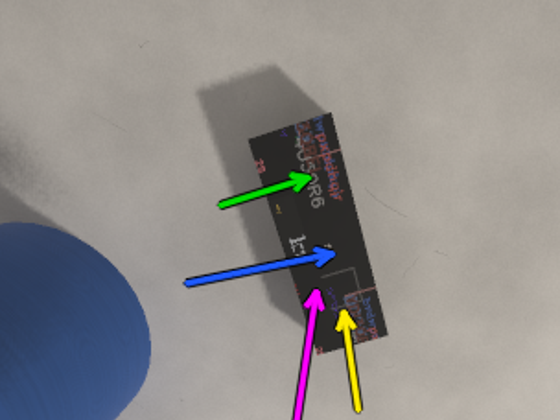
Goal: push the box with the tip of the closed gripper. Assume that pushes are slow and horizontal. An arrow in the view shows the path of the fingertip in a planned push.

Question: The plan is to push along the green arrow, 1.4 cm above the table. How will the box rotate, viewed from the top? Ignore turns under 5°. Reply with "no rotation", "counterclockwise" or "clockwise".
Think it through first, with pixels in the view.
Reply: The push goes from (221, 205) to (308, 177).
In the view, it goes mostly right.
The center of mass is at (324, 241).
The push's line passes above the center of mass.
Pushing right, above the center of mass, turns it clockwise.
Answer: clockwise
